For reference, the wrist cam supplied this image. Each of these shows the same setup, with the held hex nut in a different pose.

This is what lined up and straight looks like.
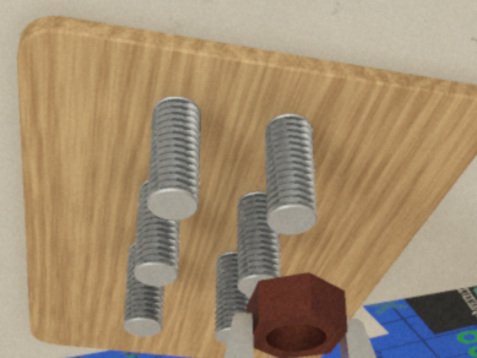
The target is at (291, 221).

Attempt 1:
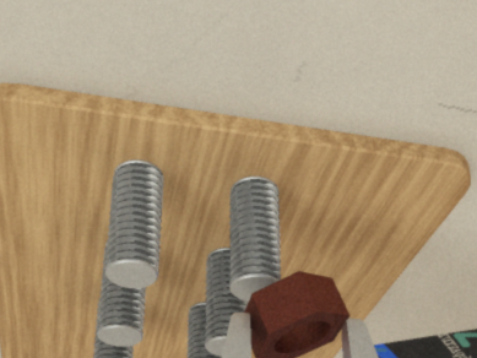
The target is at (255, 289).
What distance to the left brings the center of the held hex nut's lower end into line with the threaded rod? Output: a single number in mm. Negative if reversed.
5.5

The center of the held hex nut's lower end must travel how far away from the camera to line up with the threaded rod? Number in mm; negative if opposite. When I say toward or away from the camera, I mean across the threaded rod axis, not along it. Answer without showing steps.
1.6
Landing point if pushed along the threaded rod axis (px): (284, 284)

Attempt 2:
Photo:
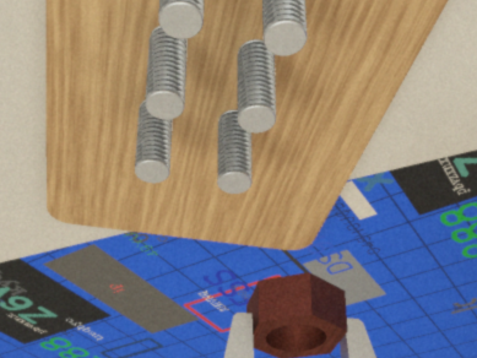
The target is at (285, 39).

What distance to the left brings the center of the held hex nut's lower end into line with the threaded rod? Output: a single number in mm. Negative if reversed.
0.0

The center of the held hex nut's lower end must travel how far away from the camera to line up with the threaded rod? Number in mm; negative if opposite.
0.0
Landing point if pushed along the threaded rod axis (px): (284, 39)

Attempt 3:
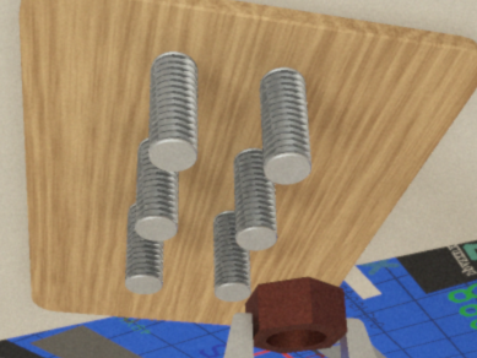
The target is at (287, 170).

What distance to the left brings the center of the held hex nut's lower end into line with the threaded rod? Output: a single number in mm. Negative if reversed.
-0.4

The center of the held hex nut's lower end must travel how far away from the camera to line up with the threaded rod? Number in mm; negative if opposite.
1.6
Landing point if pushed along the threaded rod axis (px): (285, 165)

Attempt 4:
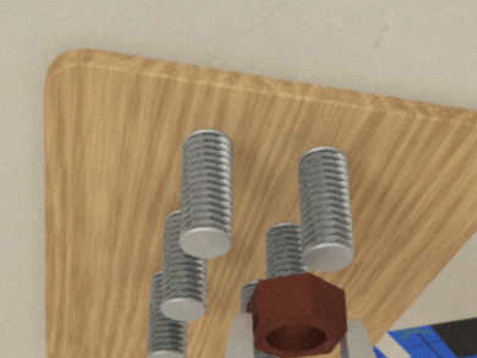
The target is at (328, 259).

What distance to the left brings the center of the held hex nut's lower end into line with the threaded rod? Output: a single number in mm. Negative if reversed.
-6.5

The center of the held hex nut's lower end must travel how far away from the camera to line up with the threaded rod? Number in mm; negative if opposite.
-0.5
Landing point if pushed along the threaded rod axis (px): (293, 263)

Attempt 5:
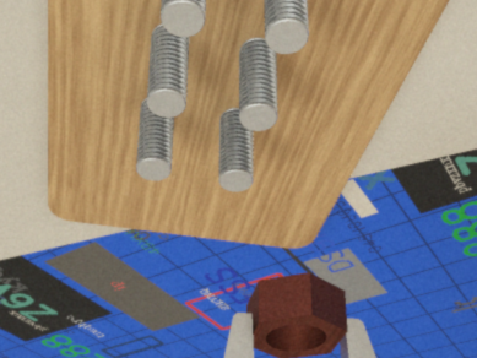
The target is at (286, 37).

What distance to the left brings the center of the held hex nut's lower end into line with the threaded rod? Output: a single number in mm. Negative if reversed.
-0.2

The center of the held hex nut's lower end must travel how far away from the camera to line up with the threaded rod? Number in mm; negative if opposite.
0.1
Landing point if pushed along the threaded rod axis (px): (285, 37)

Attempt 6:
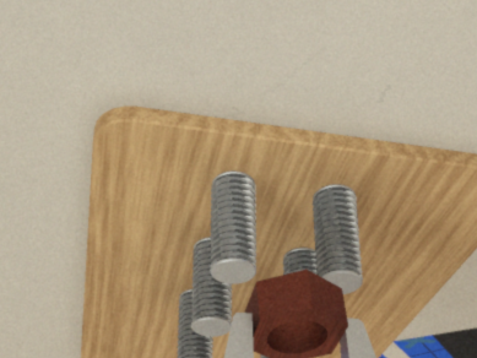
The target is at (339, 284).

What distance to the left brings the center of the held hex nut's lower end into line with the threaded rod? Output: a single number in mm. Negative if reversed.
-9.4

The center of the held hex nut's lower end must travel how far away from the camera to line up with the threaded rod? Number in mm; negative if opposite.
19.6
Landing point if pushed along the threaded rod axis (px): (290, 235)

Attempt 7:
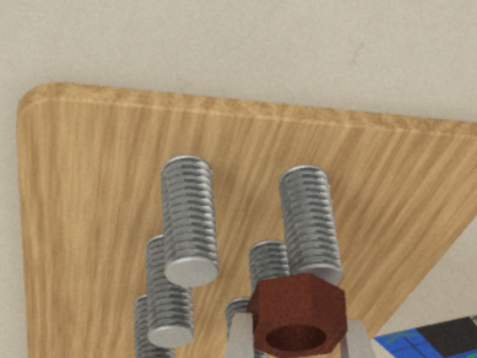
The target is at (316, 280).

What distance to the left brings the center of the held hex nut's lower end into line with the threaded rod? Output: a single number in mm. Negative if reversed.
-4.4

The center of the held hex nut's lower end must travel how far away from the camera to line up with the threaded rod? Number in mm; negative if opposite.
-0.7
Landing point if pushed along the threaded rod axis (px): (293, 285)
